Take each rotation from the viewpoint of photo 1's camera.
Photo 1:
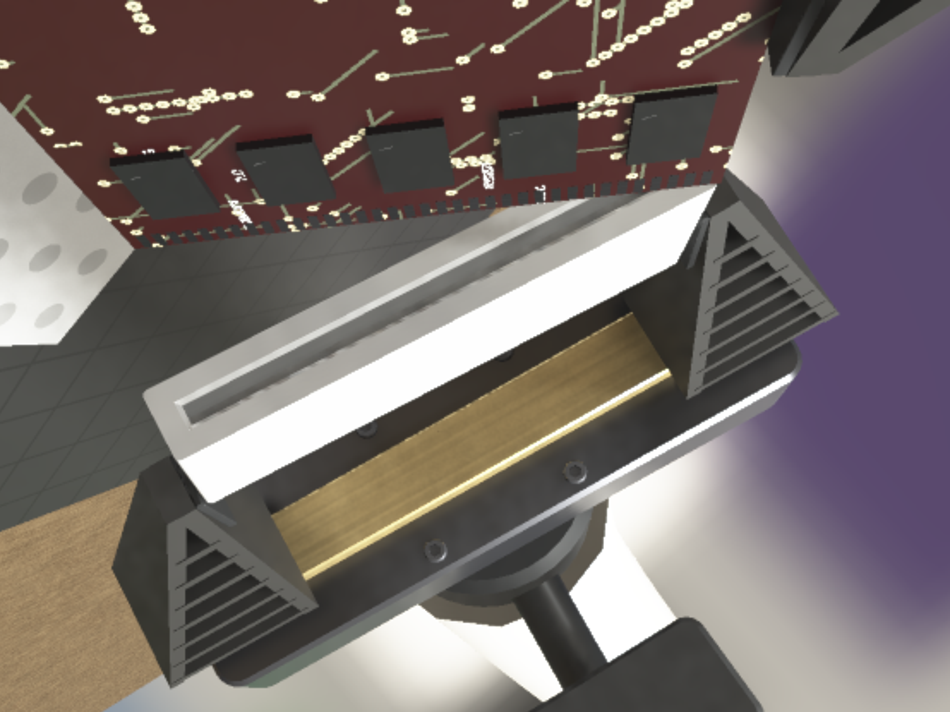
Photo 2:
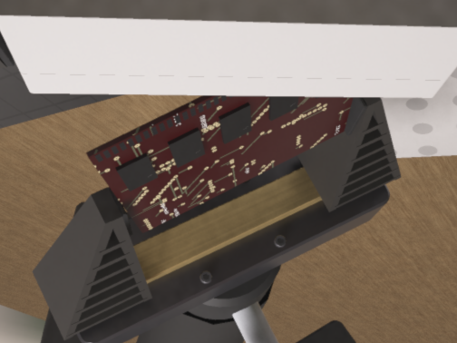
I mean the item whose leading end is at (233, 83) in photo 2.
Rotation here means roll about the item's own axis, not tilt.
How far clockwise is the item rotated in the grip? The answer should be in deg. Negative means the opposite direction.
0
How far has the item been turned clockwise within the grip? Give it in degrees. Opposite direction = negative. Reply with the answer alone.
0
